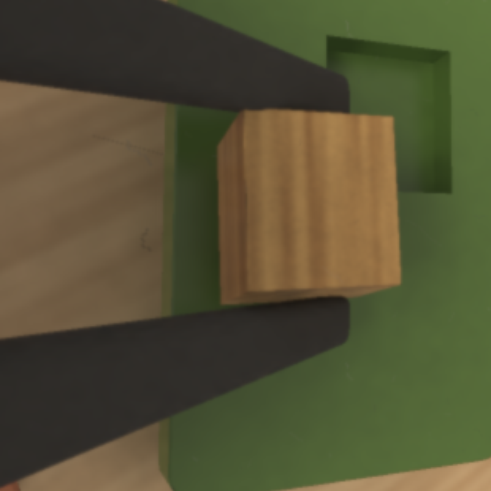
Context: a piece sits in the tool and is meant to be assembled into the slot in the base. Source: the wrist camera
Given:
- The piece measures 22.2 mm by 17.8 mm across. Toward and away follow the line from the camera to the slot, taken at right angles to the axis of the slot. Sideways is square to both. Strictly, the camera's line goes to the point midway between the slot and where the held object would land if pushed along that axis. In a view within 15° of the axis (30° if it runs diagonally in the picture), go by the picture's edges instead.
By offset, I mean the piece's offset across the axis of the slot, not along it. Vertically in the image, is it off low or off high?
Low

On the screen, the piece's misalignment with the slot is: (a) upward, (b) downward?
(b) downward

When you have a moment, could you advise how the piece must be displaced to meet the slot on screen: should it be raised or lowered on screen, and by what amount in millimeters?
Raised, 7 mm

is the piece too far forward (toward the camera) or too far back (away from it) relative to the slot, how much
too far forward, 22 mm

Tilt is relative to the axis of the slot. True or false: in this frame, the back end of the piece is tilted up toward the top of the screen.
True

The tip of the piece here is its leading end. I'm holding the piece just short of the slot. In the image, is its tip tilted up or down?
Down

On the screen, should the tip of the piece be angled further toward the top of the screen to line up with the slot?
Yes

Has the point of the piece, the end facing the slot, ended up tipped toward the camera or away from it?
Toward the camera
